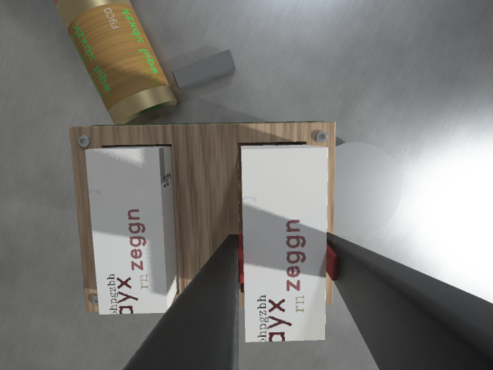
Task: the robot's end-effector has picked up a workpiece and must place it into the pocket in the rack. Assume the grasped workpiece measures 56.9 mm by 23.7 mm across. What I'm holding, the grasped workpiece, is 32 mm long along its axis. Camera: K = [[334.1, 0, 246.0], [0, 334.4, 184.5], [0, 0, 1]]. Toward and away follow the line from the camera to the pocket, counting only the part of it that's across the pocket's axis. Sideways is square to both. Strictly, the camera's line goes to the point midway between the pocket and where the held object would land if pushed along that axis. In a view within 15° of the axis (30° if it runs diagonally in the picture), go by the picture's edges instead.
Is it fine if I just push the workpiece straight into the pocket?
Yes. It's lined up and straight, so guide it straight in.
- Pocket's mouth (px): (272, 219)
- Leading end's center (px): (273, 220)
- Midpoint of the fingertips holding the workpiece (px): (278, 242)
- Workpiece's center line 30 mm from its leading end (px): (284, 246)
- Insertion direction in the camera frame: [-0.02, -0.14, 0.99]
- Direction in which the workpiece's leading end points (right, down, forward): [-0.02, -0.14, 0.99]
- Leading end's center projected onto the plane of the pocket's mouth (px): (273, 219)
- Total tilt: 0 degrees
